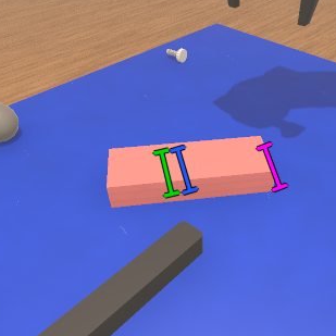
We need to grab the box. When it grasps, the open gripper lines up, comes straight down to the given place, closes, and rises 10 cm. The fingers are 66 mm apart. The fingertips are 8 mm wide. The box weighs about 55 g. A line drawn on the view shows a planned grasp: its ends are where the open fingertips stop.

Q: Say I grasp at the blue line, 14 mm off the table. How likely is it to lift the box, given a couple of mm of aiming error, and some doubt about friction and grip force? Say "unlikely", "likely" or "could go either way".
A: likely
